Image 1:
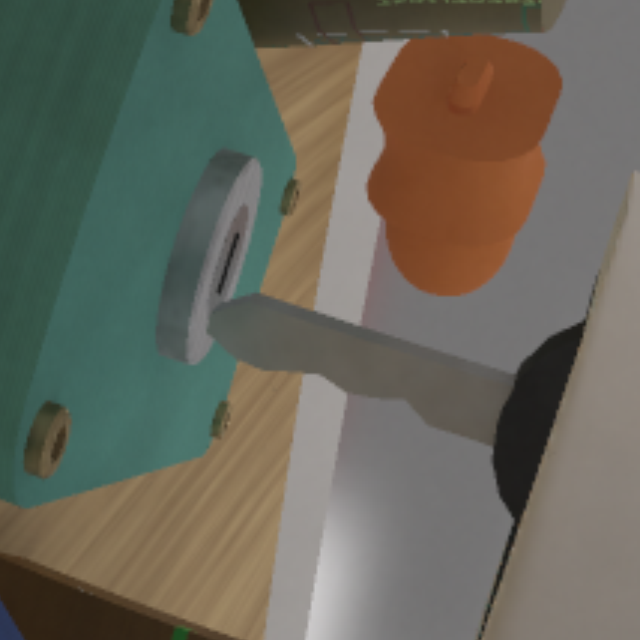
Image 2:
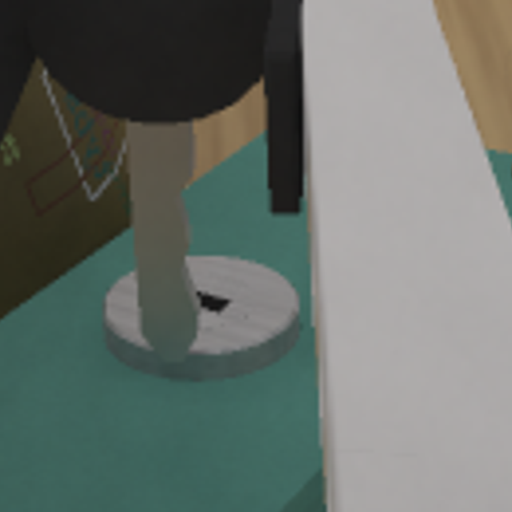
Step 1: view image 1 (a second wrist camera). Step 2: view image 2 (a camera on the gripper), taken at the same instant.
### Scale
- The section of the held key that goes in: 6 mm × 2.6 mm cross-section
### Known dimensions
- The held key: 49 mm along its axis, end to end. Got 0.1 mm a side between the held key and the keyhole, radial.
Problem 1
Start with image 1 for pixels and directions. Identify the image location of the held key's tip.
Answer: [212, 317]
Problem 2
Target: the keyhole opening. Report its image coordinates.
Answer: [227, 262]
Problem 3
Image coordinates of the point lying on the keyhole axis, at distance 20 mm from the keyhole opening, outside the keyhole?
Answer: [421, 323]
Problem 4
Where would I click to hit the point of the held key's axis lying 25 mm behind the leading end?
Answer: [488, 406]
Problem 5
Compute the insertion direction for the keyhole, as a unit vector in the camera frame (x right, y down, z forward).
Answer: [-0.95, -0.29, -0.10]
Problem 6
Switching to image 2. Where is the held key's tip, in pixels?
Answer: [175, 354]
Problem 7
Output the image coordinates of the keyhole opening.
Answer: [200, 300]
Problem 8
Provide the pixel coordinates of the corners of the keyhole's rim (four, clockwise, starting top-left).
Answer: [168, 299], [182, 287], [232, 301], [218, 313]
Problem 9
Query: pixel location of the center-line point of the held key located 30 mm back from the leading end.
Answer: [158, 76]
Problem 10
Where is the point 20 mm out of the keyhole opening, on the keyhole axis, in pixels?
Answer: [193, 130]
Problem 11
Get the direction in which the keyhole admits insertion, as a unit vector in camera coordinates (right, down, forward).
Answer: [-0.01, 0.96, 0.28]
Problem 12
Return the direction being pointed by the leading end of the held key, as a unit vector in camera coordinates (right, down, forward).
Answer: [-0.01, 0.95, 0.32]
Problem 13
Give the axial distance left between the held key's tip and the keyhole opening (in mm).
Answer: 2.4 mm
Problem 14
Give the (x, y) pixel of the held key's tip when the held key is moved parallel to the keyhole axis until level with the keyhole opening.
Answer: [176, 375]
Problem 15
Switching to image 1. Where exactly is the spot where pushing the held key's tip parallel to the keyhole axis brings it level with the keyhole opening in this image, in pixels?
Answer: [186, 309]
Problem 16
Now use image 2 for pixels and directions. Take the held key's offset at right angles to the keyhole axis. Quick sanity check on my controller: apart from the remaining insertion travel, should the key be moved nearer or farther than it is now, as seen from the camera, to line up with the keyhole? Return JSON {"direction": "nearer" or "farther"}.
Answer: {"direction": "farther"}
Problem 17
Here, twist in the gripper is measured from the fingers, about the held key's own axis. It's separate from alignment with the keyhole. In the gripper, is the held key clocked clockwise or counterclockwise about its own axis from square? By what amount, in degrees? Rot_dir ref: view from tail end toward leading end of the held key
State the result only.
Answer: 0 degrees
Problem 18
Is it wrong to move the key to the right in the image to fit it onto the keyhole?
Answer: No
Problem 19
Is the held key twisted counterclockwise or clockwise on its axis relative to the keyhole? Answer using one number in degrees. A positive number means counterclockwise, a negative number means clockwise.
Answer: +25
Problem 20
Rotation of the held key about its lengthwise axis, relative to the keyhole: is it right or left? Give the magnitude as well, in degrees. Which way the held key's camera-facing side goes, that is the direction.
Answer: right, 25 degrees
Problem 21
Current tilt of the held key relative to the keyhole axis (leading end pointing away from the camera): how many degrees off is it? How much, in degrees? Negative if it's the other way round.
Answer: +2
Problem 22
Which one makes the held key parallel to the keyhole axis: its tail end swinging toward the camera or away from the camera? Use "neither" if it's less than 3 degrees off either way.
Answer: neither
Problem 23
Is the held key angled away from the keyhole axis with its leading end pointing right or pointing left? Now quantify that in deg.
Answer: 0 degrees
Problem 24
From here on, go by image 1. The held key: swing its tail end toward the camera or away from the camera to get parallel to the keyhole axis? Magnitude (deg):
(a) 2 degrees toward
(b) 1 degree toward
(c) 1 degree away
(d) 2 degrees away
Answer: d
